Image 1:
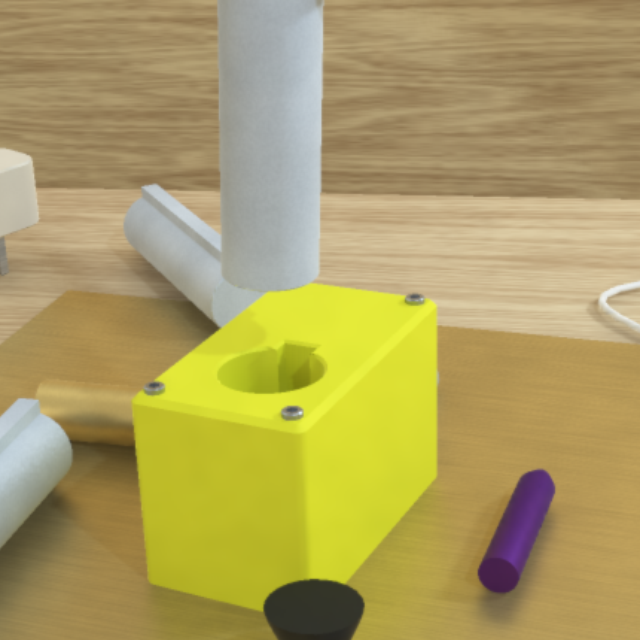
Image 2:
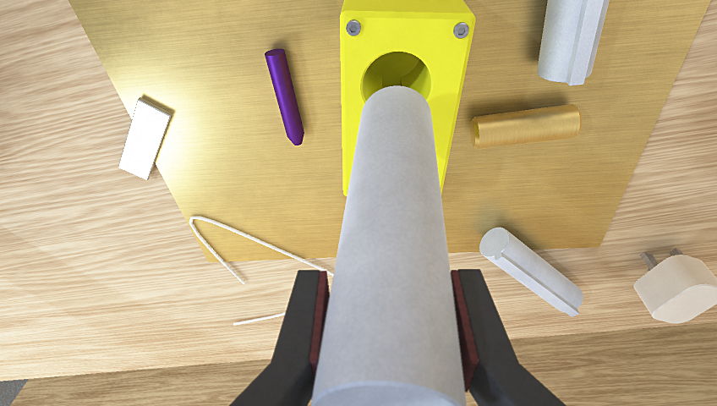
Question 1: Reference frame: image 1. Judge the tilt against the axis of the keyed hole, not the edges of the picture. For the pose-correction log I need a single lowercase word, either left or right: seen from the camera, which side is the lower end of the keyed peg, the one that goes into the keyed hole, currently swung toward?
left
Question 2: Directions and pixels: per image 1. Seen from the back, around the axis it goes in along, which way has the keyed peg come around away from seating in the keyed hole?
Counterclockwise
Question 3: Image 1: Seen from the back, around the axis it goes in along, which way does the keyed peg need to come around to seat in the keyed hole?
Clockwise
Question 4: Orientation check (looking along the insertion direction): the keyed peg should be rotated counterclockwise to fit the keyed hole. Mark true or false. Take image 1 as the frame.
False
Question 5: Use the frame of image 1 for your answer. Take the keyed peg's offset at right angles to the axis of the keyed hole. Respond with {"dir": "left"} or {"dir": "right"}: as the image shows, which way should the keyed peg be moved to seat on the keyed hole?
{"dir": "left"}
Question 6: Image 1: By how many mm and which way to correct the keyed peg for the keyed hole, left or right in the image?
1.2 mm left
